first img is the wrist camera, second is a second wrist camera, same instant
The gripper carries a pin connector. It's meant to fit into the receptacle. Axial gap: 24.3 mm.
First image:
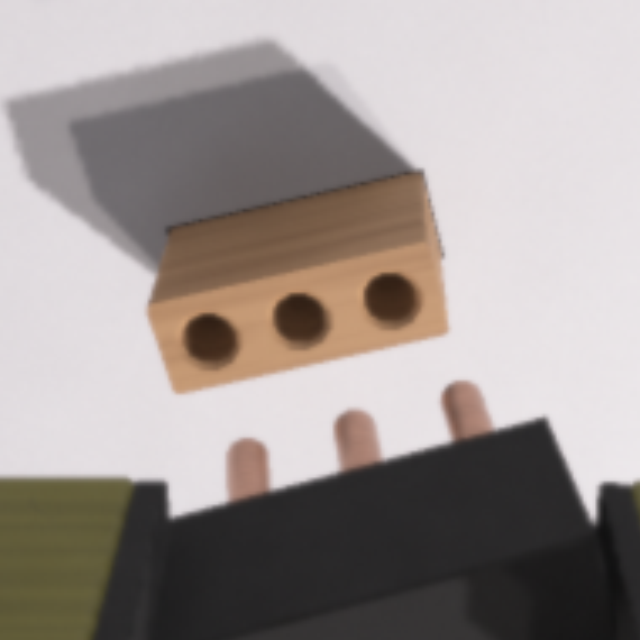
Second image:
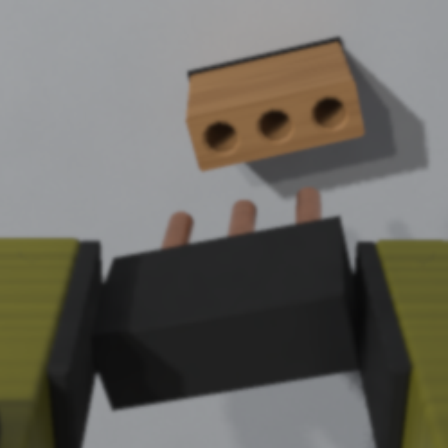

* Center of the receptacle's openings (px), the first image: (298, 320)
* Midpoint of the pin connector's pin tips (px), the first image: (354, 428)
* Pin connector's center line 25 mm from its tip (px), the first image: (388, 609)
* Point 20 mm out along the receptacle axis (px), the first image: (289, 423)
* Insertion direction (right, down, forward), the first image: [-0.06, -0.47, 0.88]
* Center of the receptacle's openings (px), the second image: (275, 126)
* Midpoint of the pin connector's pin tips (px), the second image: (244, 210)
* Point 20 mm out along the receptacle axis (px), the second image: (283, 183)
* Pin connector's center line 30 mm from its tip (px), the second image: (223, 352)
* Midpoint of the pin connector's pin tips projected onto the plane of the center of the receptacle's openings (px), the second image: (241, 137)
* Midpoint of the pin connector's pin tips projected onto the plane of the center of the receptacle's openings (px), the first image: (356, 301)
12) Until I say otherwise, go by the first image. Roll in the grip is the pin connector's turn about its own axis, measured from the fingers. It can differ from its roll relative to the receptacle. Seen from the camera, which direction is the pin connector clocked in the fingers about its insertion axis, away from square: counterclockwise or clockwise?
counterclockwise
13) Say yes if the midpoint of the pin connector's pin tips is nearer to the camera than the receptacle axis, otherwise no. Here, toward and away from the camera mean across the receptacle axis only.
Yes
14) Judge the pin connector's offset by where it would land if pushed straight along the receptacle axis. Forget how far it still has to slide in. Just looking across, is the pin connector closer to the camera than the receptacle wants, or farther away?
closer
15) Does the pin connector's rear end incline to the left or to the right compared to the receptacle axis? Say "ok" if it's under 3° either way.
Right
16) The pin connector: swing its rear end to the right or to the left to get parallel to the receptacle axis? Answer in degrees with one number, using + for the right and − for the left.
-5
